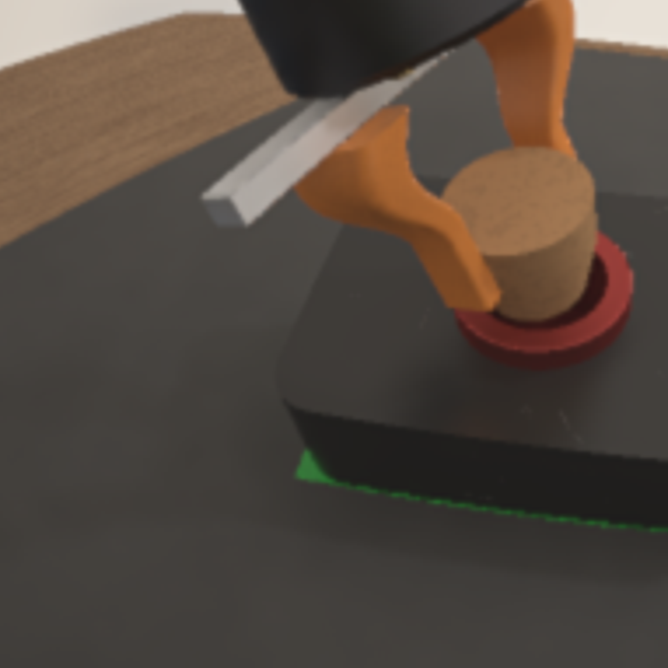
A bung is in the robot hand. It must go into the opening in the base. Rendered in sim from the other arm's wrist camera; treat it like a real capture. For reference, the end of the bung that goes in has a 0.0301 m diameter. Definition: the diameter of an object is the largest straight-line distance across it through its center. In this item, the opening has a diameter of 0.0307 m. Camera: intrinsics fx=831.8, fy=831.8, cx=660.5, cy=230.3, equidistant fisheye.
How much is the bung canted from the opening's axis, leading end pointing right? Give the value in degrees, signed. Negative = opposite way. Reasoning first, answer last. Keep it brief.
Leading end at [536, 280]
20 mm back along its center line: [520, 216]
If it were straight, that would be at [531, 213]
The difference has a component of 11.0 px left
At about 4.83 px/mm, that's 11.0 / 4.83 = 2.3 mm
Its rear end leans asin(2.3 / 20) = 7° that way, so its leading end points right
Final answer: 7
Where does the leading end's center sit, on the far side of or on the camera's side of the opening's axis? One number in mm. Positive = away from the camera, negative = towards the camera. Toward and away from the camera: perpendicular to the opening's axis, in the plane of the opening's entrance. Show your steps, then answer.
Leading end at [536, 280], opening at [540, 278]
Gap along the axis ≈ 1.5 mm
Pushed straight in, it lands at [536, 285]
Its miss has a component of 5.9 px towards the camera
Scale that way ≈ 3.21 px/mm
Offset = 5.9 / 3.21 = 1.8 mm
Final answer: -1.8
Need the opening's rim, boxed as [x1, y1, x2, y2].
[474, 232, 608, 330]
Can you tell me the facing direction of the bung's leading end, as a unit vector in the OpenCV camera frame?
[0.06, 0.70, 0.71]
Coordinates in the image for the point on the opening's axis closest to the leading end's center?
[540, 274]
